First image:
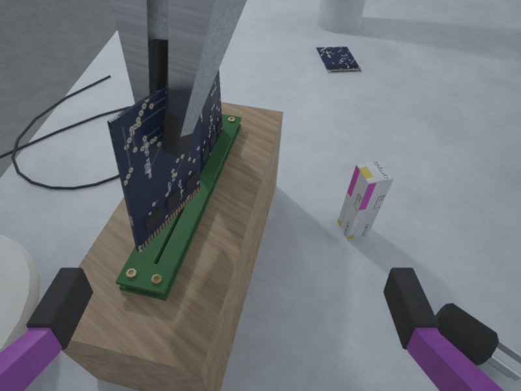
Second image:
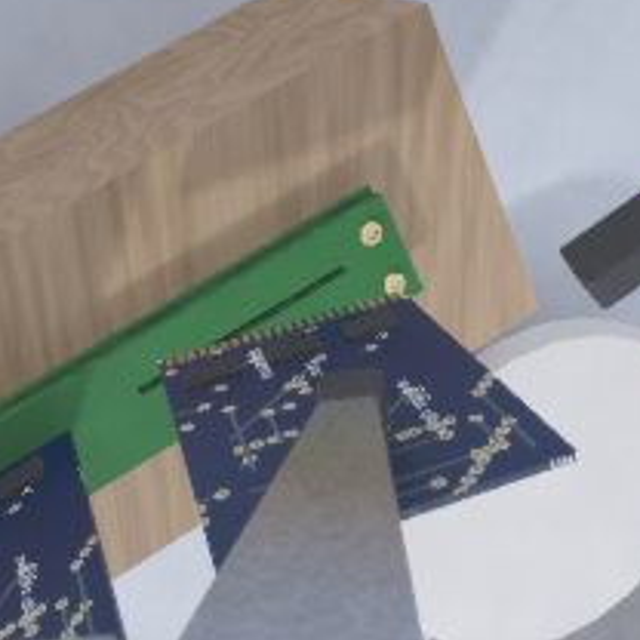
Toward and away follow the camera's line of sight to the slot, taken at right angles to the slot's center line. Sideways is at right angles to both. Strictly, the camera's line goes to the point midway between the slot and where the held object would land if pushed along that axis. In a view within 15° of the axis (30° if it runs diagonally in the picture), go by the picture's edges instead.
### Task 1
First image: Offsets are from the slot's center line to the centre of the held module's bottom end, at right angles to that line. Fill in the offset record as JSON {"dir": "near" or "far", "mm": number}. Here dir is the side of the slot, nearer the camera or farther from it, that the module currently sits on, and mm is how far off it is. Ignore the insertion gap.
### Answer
{"dir": "near", "mm": 6.4}

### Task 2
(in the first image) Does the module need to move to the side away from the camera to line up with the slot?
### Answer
Yes

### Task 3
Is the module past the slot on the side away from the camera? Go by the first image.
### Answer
No

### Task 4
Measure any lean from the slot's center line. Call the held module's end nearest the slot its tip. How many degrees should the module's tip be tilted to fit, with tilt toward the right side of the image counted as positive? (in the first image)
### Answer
6°

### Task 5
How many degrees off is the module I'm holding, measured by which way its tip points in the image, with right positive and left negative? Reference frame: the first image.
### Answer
-6°

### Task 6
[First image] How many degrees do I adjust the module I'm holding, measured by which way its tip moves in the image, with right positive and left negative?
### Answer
6°

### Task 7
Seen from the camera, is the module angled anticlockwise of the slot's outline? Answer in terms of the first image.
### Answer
No

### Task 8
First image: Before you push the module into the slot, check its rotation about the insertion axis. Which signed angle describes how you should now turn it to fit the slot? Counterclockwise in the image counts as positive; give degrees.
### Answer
+15°

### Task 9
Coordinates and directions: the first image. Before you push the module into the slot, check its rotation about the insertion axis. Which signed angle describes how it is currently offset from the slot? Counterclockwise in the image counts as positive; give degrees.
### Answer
-15°
